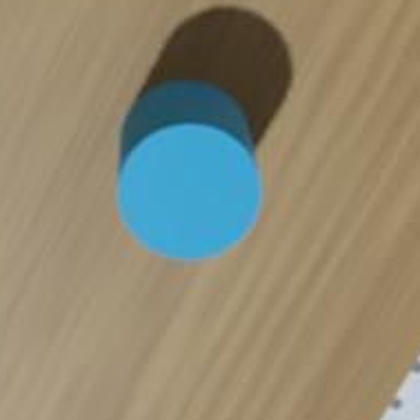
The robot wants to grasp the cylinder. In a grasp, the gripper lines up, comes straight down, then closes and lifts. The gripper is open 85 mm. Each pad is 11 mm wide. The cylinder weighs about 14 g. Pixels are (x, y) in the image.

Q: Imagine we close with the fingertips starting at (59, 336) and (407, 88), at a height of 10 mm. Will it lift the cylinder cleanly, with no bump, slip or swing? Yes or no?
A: No
